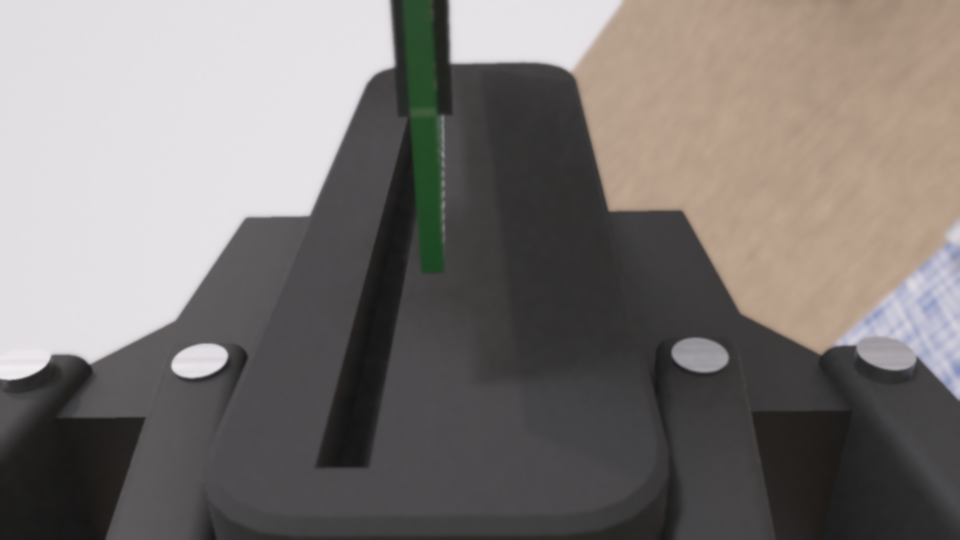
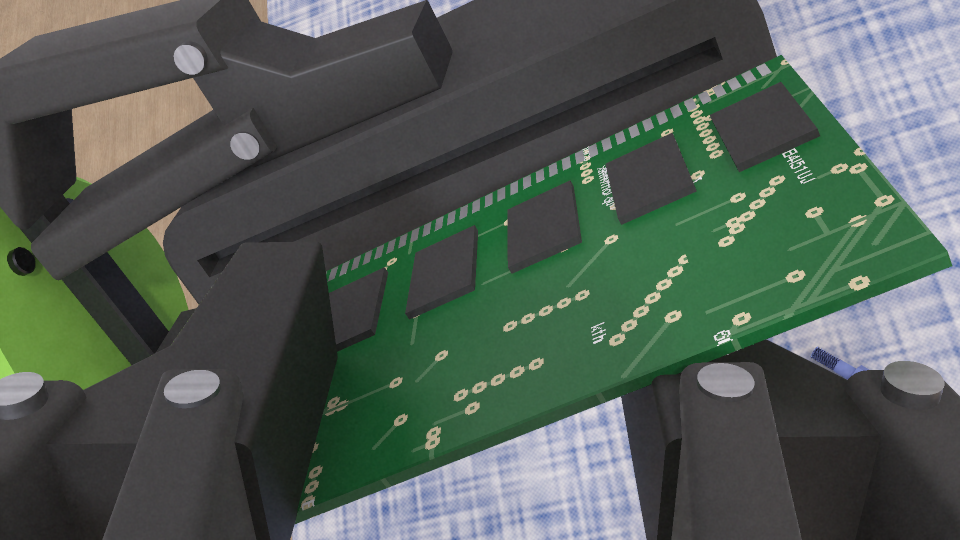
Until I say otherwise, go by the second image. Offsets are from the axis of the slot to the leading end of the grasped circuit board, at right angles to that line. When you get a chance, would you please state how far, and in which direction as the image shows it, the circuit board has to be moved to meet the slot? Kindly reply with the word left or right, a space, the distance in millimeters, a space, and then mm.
left 8.1 mm
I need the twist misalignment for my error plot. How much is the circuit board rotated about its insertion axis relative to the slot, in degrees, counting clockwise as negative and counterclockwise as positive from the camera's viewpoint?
3°
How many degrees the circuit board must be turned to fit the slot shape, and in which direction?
3° clockwise
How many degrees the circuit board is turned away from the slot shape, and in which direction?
3° counterclockwise
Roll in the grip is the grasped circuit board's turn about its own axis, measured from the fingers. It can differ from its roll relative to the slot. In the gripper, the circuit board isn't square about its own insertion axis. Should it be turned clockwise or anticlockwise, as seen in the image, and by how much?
clockwise, 26°
